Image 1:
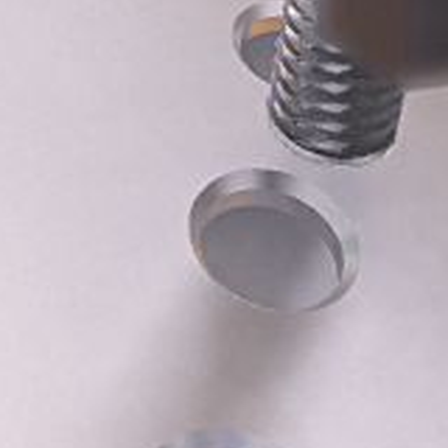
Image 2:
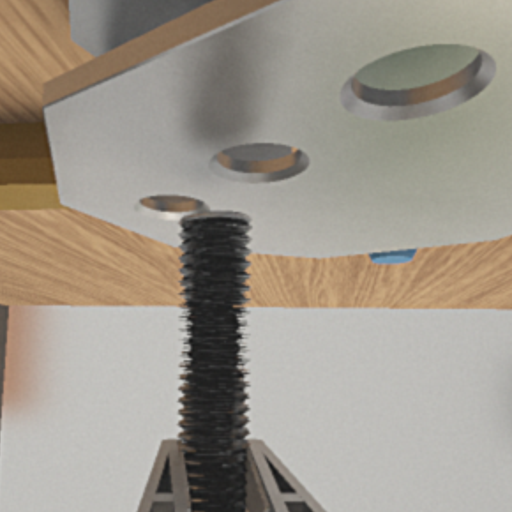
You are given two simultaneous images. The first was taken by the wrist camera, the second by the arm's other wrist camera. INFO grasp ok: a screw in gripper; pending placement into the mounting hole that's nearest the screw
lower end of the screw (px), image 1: (330, 124)
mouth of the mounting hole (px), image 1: (275, 236)
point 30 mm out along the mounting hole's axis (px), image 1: (324, 71)
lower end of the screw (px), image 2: (215, 218)
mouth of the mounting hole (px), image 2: (258, 164)
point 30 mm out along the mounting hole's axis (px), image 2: (252, 281)
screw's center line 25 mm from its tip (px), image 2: (214, 311)
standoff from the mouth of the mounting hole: 12 mm
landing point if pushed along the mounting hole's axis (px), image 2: (217, 175)
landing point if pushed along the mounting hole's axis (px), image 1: (311, 184)
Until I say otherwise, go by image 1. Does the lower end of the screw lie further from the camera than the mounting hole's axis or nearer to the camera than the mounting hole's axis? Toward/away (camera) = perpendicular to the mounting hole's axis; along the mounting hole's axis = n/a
further
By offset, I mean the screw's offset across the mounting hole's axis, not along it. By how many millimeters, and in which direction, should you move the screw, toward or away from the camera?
12 mm toward the camera
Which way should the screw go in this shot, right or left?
It should go left.
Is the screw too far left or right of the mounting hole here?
right
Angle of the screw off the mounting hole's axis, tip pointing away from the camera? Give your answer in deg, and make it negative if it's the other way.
-1.8
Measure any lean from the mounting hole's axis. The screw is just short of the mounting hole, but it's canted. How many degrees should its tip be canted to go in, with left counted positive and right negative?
+4.9°
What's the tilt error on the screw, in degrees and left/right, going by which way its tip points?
4.9° right
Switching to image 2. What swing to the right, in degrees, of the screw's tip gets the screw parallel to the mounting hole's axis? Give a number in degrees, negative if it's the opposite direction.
2.2
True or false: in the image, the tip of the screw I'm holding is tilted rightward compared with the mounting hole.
False
